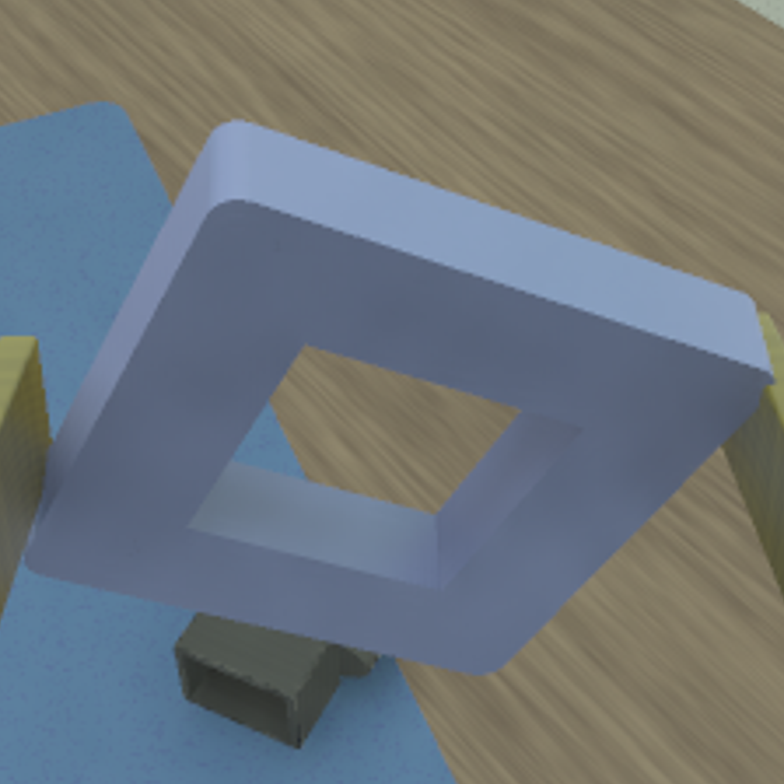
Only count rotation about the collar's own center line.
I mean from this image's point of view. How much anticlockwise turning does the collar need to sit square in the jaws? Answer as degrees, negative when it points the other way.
27
